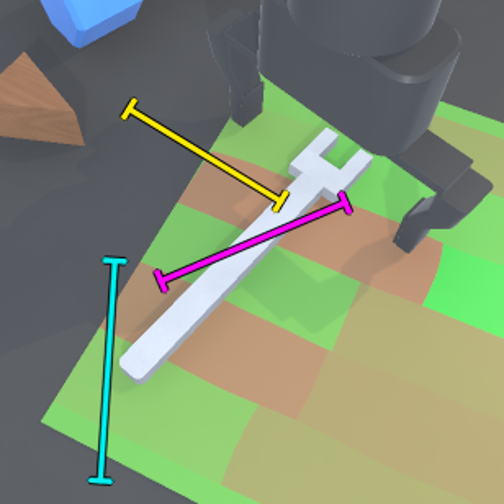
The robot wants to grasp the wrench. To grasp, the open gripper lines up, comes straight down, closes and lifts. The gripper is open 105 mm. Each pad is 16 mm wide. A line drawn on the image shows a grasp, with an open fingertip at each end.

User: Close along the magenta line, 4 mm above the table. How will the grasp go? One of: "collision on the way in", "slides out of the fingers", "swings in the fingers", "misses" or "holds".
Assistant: collision on the way in
